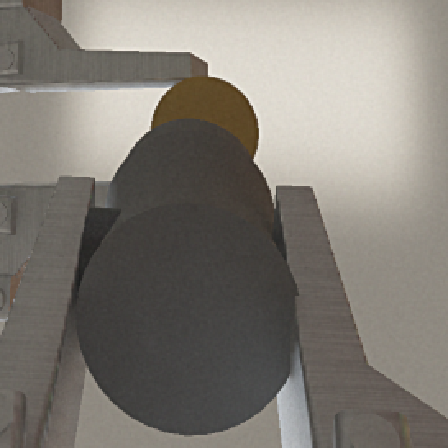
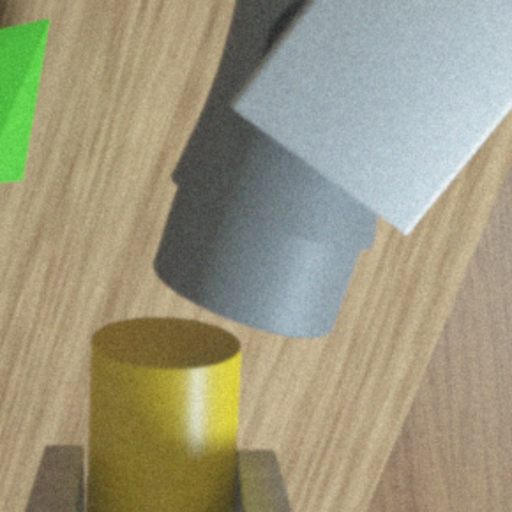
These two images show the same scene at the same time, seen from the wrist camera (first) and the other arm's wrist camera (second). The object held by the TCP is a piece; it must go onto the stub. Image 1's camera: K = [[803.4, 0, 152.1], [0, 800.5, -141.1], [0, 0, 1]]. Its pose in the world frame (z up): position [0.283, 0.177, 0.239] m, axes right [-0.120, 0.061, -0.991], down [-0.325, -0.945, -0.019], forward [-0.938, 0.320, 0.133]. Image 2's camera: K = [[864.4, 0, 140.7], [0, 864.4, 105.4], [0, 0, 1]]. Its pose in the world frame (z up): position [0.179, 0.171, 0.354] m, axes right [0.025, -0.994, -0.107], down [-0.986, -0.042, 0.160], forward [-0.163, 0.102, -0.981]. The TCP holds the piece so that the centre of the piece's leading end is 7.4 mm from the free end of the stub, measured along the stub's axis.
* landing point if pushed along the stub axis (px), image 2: [238, 352]
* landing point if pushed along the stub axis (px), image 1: [189, 186]
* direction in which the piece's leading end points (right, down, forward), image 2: [-0.30, 0.95, 0.10]
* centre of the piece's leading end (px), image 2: [241, 295]
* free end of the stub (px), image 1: [204, 131]
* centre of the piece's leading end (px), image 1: [189, 189]
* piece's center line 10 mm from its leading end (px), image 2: [266, 220]
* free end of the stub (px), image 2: [166, 341]
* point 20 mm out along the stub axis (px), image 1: [207, 131]
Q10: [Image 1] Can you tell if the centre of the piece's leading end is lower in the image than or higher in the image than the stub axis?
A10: lower
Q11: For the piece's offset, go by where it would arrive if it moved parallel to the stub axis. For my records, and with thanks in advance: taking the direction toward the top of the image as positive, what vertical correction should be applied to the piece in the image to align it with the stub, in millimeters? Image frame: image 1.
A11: +9 mm
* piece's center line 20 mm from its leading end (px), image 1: [189, 239]
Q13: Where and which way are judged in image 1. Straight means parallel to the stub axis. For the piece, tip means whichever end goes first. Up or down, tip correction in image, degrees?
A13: Down 16°
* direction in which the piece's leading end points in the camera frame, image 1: [0.05, 0.06, 1.00]
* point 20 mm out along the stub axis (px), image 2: [171, 189]
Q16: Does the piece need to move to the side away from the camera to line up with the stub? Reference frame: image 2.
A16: Yes
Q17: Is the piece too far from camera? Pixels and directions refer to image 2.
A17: No
